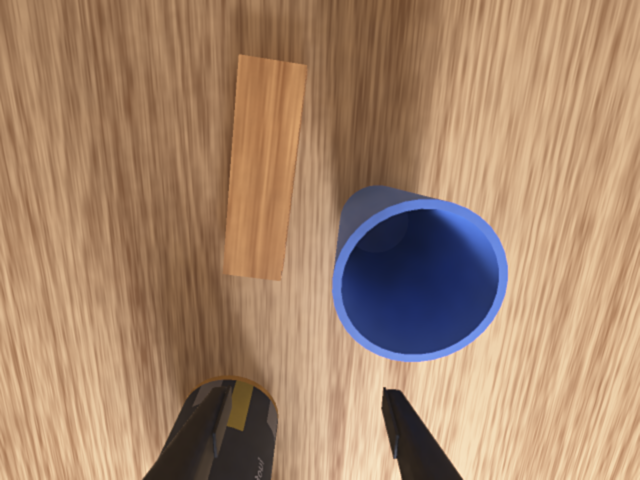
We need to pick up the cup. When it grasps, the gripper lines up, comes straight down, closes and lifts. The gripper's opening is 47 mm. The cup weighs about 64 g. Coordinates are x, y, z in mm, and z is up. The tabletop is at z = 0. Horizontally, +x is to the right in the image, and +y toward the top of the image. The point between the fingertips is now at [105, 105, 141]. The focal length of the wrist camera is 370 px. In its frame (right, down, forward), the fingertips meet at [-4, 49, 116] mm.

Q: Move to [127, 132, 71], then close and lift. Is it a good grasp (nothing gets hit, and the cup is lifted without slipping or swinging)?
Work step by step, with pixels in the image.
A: Open fingertips: [304, 246] and [403, 248]
Their height above the table: 71 mm
Way in: clear.
The fingers overlap it by 35 mm from their tips.
Width at the pads: 4 mm
Once gripped, the pads press on it about 10° from head-on.
Weight: about 64 g
Center of mass: [391, 244], 31 mm horizontally from the middle of where it's gripped
The pads can hold that.
Answer: Yes.
